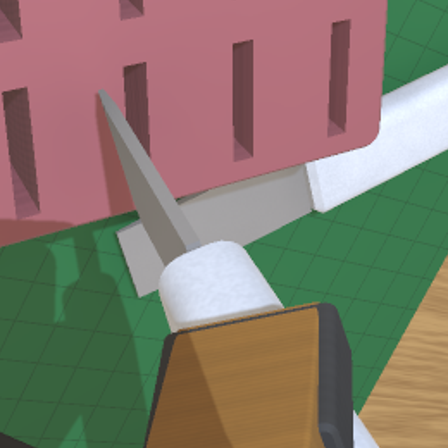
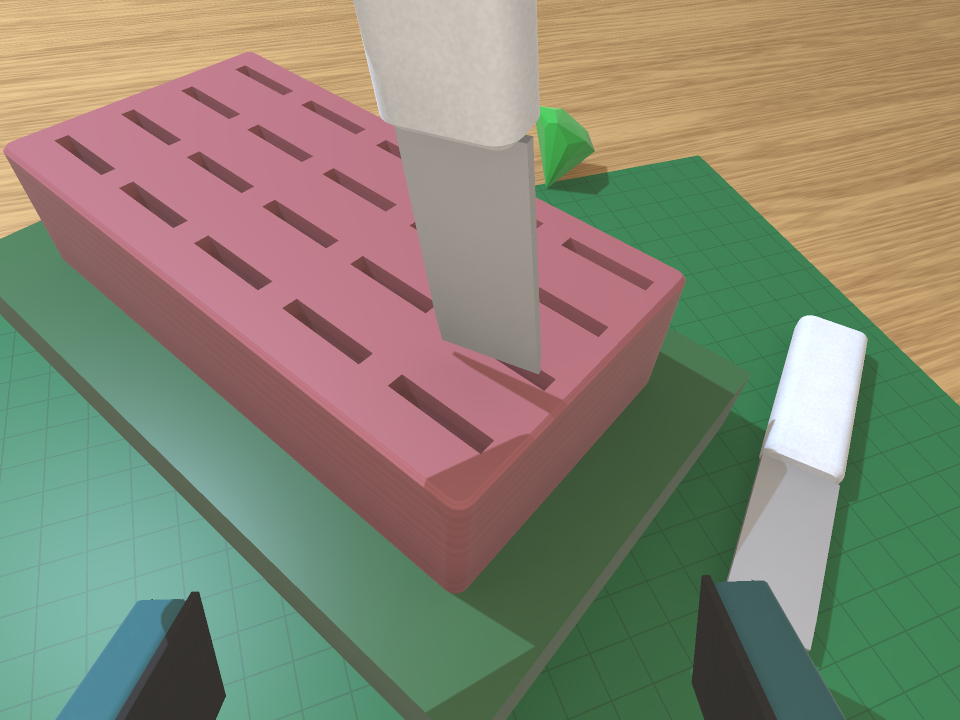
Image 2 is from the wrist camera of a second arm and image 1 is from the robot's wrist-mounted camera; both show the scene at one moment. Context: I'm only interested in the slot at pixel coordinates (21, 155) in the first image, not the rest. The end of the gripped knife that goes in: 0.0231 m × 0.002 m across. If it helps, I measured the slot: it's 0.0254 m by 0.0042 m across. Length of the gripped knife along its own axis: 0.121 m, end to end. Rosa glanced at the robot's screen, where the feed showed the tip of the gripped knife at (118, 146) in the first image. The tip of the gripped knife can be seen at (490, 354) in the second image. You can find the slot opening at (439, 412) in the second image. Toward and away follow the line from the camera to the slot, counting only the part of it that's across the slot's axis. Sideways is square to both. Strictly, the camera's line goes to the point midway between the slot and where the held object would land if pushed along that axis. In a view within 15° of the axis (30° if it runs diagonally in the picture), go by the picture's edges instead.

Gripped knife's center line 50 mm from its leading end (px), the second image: (462, 147)
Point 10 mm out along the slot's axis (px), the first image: (39, 183)

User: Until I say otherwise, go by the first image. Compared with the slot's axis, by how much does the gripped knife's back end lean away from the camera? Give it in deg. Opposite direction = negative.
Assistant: -7

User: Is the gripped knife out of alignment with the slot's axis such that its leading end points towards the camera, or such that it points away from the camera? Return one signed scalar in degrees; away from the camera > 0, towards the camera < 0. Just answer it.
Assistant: 7

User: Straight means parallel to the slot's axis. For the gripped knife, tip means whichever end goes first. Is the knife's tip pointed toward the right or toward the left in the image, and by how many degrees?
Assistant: Toward the right, 4°
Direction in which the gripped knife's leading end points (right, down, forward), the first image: [-0.39, -0.34, 0.85]

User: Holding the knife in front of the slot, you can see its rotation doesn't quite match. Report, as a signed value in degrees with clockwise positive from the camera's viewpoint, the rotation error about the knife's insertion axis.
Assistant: -11 degrees

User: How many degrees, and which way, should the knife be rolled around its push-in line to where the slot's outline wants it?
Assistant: 11° clockwise.
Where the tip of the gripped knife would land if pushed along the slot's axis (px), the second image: (488, 369)
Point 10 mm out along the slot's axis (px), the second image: (439, 381)
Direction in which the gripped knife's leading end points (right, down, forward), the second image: [0.10, 0.63, 0.77]

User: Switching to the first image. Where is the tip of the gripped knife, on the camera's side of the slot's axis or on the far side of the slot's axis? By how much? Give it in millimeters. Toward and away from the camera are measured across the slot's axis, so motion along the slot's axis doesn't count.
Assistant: Far side, 7 mm

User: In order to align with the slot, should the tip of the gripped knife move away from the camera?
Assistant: No
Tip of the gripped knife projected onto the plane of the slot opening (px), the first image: (109, 134)
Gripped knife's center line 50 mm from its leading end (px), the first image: (205, 298)

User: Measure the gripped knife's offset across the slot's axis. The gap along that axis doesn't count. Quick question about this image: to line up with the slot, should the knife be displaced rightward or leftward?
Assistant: It should be displaced leftward.
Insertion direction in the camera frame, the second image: [-0.05, 0.66, 0.75]

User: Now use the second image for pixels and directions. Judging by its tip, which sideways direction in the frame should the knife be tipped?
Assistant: Left

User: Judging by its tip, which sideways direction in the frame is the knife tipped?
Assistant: Right
